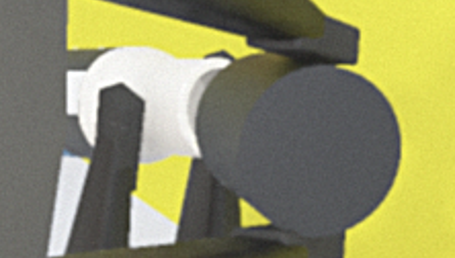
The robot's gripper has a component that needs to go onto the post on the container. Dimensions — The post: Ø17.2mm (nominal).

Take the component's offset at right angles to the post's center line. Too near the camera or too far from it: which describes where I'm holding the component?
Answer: Too near the camera.
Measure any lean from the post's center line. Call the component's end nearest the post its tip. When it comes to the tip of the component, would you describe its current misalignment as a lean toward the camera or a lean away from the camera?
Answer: Away
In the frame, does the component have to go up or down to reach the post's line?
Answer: It has to go up in the frame.
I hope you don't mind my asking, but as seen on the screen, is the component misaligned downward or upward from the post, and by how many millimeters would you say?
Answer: Downward, 2 mm
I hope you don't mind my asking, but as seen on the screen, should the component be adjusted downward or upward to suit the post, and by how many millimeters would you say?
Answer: Upward, 2 mm
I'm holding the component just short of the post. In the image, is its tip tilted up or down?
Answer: Up
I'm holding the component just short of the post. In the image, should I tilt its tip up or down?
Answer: Down
